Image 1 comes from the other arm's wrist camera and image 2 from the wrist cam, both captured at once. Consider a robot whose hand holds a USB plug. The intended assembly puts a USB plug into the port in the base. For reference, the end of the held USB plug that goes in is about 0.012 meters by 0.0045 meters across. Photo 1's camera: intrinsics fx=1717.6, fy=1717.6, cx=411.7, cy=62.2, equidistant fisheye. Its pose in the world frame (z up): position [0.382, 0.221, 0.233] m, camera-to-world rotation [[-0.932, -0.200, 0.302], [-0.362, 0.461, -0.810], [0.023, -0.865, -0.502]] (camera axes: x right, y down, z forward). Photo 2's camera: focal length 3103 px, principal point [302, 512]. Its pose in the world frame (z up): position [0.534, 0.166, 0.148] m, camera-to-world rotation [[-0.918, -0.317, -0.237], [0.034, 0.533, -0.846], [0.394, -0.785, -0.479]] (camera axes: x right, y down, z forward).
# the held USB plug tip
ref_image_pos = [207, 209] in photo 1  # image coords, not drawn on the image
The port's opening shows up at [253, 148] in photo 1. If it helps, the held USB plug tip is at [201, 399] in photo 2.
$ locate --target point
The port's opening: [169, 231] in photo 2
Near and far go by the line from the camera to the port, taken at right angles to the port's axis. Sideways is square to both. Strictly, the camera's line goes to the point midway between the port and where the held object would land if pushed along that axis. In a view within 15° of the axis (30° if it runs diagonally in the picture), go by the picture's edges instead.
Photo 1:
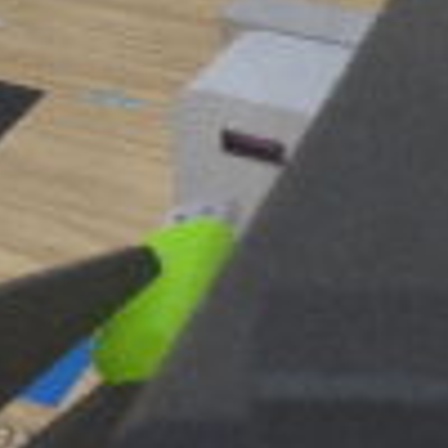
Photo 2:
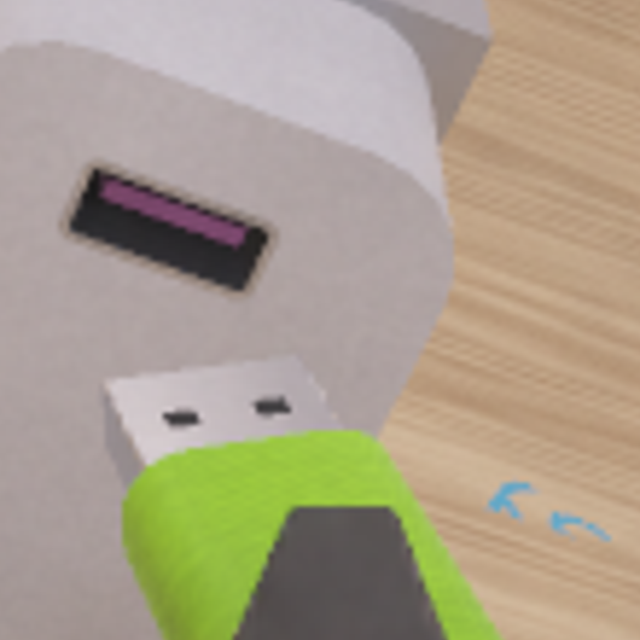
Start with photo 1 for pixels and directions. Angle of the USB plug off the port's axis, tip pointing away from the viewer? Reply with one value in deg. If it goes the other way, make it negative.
12
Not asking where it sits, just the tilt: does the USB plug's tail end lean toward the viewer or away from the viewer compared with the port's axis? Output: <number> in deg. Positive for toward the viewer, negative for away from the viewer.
12
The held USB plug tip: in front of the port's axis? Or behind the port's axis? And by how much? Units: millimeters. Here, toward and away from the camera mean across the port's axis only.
In front, 2 mm
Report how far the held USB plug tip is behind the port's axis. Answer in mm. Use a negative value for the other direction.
-2
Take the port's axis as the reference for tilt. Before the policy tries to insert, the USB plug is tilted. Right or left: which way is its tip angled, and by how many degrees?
Left, 7 degrees
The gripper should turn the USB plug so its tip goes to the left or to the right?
So the tip goes to the right.
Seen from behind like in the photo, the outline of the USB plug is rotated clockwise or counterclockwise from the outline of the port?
counterclockwise
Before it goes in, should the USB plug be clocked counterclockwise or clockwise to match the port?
clockwise
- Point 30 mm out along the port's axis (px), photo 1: [176, 236]
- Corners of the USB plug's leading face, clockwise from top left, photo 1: [171, 206], [234, 190], [243, 212], [181, 228]
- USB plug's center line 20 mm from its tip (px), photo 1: [178, 268]
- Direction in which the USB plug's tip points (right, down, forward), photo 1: [0.14, -0.40, 0.90]
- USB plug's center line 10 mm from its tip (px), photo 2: [246, 484]
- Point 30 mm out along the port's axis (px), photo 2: [167, 472]
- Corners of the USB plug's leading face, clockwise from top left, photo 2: [101, 379], [299, 352], [299, 418], [103, 446]
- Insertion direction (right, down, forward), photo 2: [-0.03, -0.53, 0.85]
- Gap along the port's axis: 22 mm
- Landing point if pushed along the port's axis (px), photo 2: [199, 231]
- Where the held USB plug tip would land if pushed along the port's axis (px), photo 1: [261, 146]
